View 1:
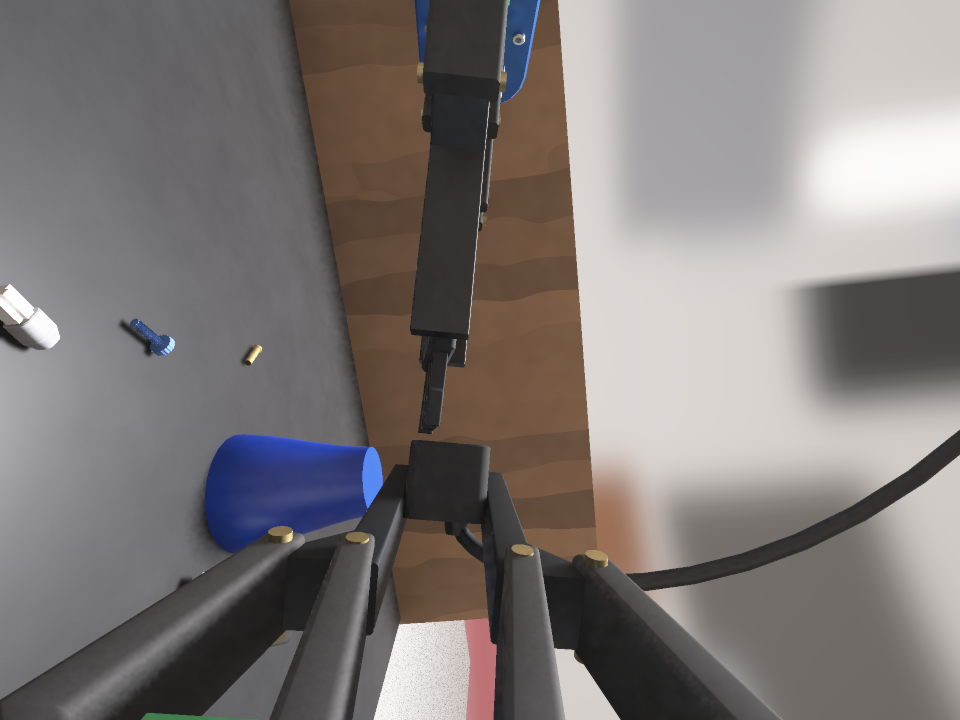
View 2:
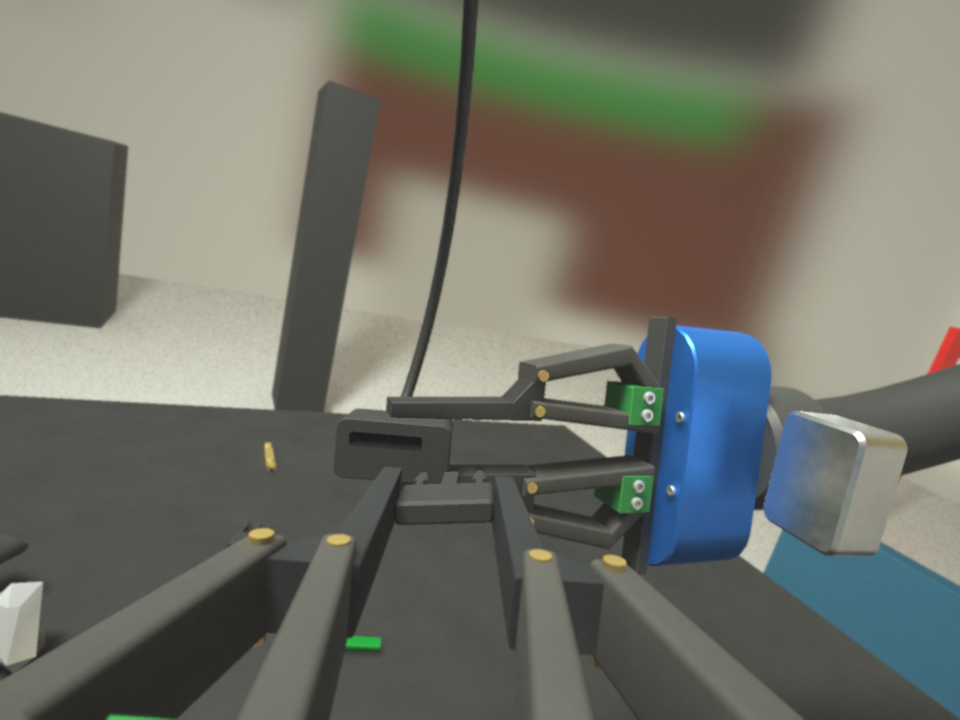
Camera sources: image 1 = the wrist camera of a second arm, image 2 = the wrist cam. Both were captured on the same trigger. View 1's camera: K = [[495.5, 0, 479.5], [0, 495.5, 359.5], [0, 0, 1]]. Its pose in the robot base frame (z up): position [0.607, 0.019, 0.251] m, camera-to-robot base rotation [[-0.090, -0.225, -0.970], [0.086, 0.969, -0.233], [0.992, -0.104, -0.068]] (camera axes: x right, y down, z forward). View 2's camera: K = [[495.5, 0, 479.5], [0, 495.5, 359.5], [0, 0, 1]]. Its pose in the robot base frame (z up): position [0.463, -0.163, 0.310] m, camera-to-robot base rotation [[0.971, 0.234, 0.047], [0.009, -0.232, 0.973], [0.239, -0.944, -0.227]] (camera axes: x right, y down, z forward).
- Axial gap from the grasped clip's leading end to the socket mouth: 3.0 mm
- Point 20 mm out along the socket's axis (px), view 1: (467, 387)

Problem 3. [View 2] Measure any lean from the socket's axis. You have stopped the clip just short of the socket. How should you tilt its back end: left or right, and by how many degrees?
Right, 3°

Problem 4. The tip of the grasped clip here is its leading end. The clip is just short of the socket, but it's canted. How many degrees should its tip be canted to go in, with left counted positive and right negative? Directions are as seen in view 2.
+3°

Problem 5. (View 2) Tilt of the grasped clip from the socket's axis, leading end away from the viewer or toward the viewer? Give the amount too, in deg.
1° away

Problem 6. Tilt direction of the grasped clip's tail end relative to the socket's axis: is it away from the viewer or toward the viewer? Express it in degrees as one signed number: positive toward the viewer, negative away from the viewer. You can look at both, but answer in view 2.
1
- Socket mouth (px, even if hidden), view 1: (462, 447)

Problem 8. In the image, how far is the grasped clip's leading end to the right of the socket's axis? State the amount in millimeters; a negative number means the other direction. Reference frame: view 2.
27.5
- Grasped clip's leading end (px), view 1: (428, 429)

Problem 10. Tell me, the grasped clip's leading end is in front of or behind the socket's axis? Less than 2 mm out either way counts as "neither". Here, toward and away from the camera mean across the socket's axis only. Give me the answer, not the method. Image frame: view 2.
Behind

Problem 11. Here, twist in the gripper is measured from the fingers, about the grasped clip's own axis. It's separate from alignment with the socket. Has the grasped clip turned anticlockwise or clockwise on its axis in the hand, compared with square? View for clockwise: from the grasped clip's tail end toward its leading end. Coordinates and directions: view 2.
Anticlockwise
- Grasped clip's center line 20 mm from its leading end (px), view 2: (447, 494)
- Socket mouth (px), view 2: (385, 441)
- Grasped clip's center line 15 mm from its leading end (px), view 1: (434, 376)

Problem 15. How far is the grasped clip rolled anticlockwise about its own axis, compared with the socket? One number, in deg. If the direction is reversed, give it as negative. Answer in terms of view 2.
7

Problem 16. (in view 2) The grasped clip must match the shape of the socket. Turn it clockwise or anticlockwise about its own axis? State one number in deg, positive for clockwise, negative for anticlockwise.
7
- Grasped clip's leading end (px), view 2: (451, 476)

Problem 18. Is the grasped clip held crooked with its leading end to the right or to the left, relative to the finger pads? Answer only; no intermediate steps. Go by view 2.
Right
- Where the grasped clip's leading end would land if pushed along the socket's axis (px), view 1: (426, 440)
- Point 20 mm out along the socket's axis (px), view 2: (375, 455)
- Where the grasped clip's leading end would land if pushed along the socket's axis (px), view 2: (452, 474)
